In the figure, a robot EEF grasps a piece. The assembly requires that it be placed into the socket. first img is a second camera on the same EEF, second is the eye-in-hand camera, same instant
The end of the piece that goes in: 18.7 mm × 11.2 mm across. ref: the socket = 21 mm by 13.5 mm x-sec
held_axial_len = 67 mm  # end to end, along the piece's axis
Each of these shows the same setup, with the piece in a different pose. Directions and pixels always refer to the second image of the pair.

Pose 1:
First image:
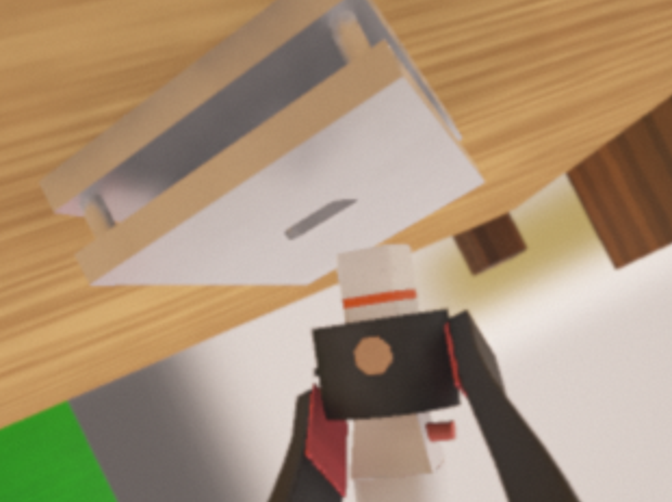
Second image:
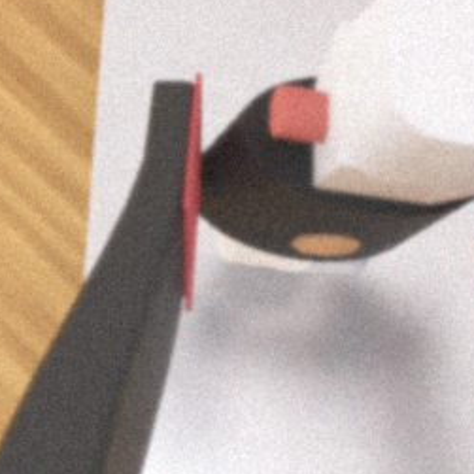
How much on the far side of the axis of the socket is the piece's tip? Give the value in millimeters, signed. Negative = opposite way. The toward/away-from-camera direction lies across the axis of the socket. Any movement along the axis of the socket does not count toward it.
-5.7
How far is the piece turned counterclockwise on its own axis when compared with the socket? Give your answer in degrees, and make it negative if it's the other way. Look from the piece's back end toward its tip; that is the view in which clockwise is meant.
0
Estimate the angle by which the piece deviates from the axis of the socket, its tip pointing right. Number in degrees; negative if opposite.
-19
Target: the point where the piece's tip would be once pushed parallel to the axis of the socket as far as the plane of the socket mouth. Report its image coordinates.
(261, 258)
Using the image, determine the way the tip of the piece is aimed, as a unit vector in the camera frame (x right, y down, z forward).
[-0.32, 0.33, 0.89]
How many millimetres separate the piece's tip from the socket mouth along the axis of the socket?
14.2 mm

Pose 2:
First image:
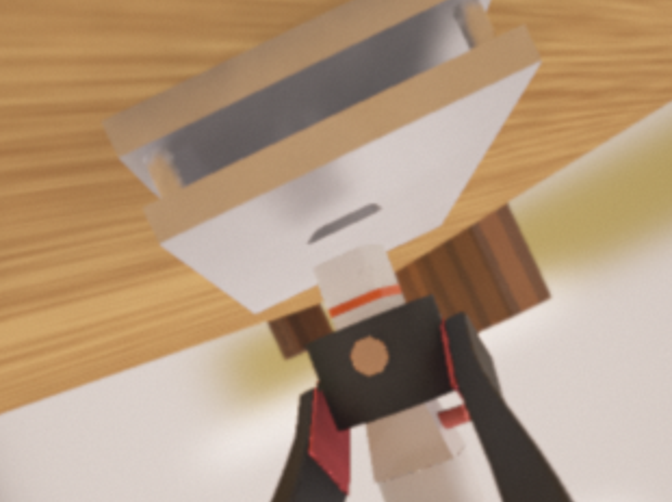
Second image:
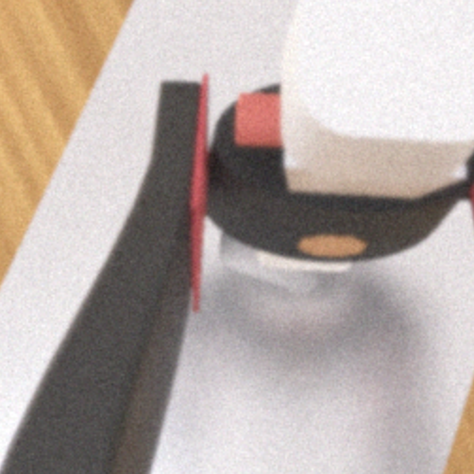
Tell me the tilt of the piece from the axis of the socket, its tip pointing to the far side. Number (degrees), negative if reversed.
+1
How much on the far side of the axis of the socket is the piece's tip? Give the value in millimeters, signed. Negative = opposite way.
-0.8
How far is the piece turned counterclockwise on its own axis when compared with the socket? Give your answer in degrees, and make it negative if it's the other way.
+19
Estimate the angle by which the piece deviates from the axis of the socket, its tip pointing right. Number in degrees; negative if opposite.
-5
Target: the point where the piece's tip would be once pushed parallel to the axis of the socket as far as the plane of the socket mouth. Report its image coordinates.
(301, 250)
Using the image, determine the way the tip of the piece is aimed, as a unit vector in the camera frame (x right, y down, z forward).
[-0.09, 0.35, 0.93]
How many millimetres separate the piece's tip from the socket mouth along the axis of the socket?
7.6 mm

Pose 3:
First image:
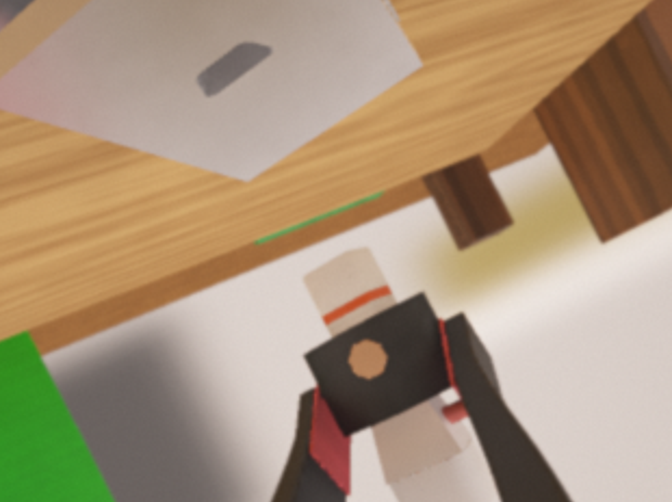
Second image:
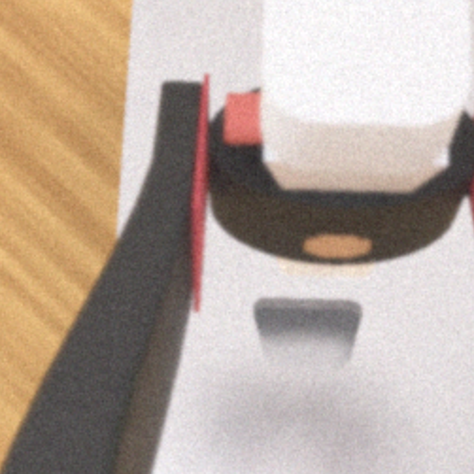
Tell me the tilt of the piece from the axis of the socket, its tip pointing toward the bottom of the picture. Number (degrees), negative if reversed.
0
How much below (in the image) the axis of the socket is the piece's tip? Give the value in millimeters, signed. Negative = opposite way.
0.0
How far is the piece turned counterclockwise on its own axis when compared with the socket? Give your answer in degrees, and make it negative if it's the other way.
0
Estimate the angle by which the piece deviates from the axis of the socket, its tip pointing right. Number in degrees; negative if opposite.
0
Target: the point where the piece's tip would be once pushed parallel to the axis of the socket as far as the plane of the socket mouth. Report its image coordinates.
(307, 332)
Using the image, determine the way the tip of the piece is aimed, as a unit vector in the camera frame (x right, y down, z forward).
[0.01, 0.38, 0.92]
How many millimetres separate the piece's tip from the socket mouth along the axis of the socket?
53.5 mm
